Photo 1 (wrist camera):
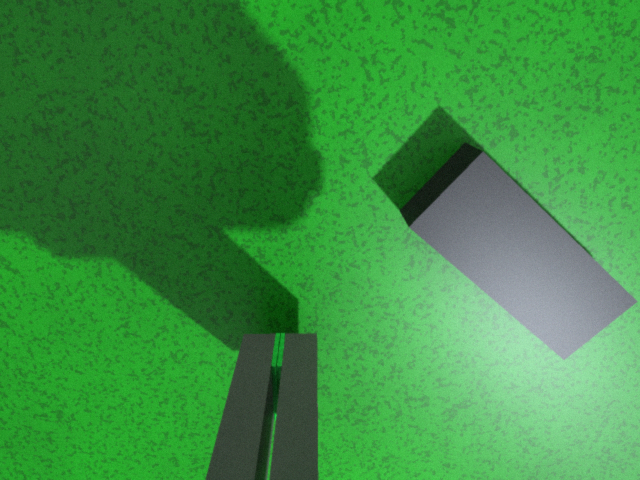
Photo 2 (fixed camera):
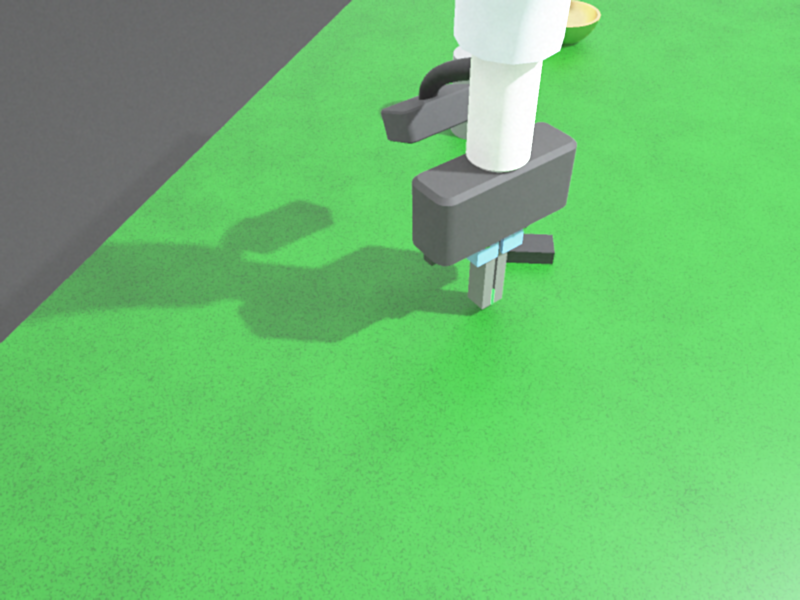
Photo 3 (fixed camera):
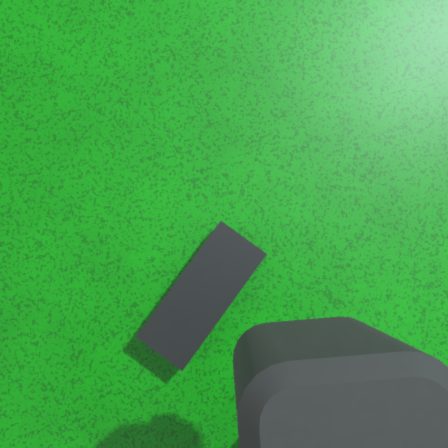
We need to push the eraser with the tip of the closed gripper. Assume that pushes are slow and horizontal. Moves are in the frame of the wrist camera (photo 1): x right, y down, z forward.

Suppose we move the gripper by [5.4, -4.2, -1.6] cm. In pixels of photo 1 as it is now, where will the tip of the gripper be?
[498, 204]

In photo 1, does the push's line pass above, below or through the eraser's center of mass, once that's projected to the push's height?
Above it

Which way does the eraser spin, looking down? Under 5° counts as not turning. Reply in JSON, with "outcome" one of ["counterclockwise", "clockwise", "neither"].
{"outcome": "clockwise"}
